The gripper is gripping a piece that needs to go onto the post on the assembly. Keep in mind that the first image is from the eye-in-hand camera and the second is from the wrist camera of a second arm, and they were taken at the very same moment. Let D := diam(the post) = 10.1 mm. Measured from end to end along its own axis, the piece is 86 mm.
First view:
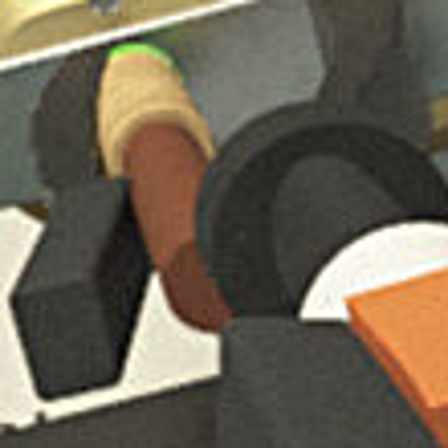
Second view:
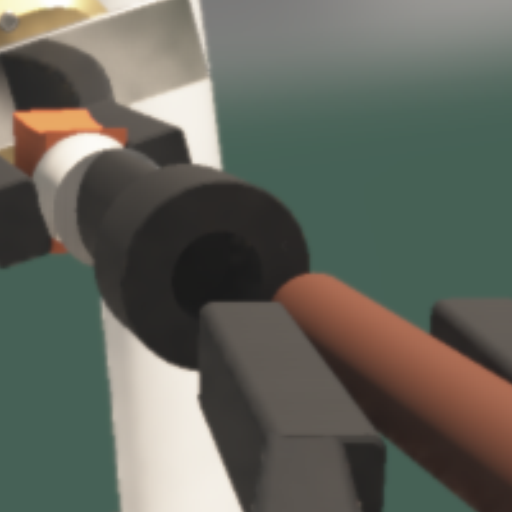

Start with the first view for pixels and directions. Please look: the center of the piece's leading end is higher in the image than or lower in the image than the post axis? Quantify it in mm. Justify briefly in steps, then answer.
Leading end at [310, 215], post at [215, 284]
Gap along the axis ≈ 2.4 mm
Pushed straight on, it lands at [306, 210]
Its miss has a component of 74.0 px toward the top of the picture
Scale that way ≈ 10.3 px/mm
Offset = 74.0 / 10.3 = 7.2 mm
Final answer: 7.2 mm higher
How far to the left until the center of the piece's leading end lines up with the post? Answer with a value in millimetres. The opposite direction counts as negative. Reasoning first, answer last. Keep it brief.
Leading end at [310, 215], post at [215, 284]
Gap along the axis ≈ 2.4 mm
Pushed straight on, it lands at [306, 210]
Its miss has a component of 88.0 px to the right
Scale that way ≈ 10.58 px/mm
Offset = 88.0 / 10.58 = 8.3 mm
Final answer: 8.3
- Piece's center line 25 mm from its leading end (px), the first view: [363, 278]
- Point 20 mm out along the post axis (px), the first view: [239, 338]
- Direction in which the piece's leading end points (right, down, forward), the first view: [0.00, -0.25, 0.97]
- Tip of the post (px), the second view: [310, 317]
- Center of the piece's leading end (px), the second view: [217, 278]
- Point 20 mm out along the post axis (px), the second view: [252, 276]
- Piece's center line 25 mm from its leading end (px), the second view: [152, 235]
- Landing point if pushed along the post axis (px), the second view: [224, 283]
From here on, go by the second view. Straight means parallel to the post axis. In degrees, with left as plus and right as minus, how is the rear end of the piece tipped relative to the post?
+2°
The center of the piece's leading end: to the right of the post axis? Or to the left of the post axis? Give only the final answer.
Left
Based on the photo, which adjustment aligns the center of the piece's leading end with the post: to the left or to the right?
Right
